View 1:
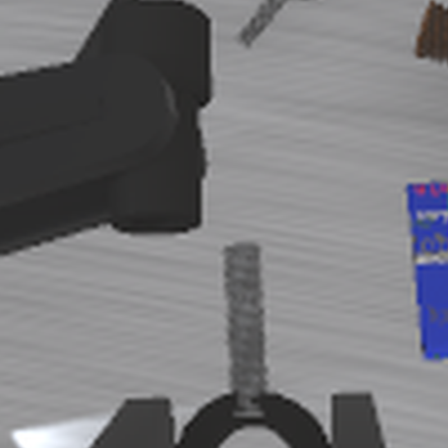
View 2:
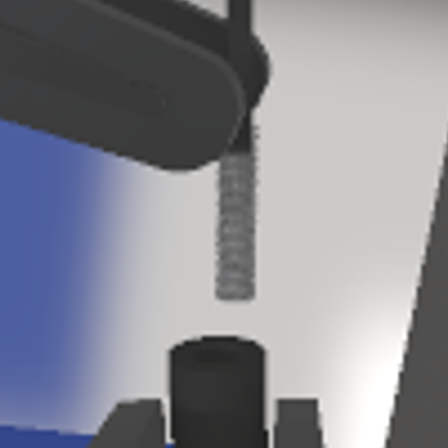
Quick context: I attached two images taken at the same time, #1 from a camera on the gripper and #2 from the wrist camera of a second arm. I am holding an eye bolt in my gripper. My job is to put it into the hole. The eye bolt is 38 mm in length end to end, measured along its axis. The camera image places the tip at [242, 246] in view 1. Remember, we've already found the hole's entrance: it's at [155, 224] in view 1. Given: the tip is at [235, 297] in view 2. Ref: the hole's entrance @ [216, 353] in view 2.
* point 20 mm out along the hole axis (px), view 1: [157, 383]
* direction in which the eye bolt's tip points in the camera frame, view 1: [-0.05, -1.00, 0.03]
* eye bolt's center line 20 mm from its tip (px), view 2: [237, 137]
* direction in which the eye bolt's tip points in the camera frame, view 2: [-0.03, 0.90, 0.43]
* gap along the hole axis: 3 mm
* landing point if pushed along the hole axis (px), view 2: [235, 321]
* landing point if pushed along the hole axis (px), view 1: [241, 221]
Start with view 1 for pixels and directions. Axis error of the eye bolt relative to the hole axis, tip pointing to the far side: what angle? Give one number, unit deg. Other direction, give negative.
-2
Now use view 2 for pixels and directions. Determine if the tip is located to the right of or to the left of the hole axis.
right
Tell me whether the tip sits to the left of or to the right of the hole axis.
right
